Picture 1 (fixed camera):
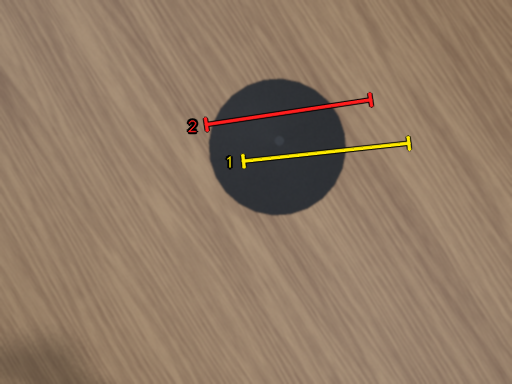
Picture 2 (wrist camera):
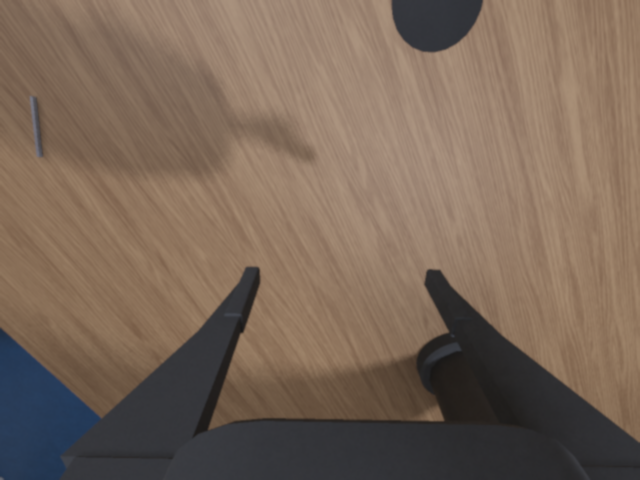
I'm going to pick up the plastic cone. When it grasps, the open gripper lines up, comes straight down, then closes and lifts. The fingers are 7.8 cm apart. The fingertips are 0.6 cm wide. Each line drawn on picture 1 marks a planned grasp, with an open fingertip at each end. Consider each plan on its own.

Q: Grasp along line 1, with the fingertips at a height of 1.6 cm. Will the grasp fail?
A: Yes

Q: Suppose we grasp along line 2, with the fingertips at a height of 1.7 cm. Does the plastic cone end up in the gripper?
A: No

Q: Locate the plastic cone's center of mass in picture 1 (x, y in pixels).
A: [277, 145]
